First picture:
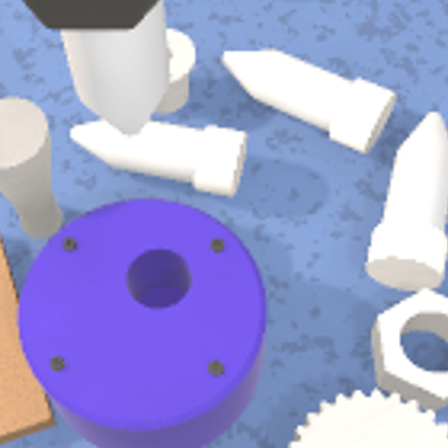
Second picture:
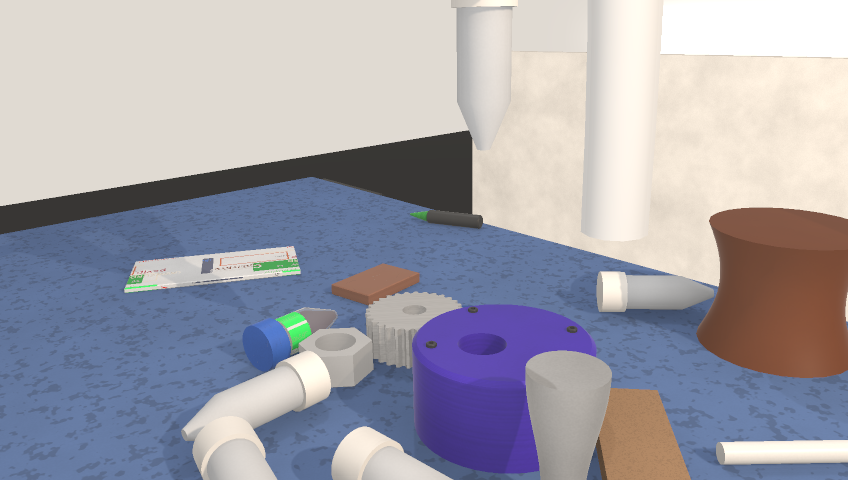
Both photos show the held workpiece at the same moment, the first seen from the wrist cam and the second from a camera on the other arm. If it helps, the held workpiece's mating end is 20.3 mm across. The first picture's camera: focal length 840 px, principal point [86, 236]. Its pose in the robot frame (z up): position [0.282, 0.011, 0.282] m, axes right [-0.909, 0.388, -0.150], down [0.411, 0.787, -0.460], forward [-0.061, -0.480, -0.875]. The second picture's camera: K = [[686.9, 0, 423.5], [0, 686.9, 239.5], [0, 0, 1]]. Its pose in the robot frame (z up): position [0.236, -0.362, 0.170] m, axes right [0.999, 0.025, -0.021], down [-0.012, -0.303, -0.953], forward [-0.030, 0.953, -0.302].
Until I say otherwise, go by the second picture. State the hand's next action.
It's lined up and straight, so slide it straight in.
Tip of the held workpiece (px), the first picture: [131, 127]
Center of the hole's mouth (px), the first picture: [158, 278]
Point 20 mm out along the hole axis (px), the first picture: [153, 249]
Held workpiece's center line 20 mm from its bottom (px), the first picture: [121, 72]
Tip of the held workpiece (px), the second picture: [483, 149]
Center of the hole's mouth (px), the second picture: [482, 343]
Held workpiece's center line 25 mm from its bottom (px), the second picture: [483, 83]
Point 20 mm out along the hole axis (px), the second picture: [482, 299]
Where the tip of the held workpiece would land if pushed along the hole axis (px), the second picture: [482, 343]
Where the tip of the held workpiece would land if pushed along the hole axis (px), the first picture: [158, 278]
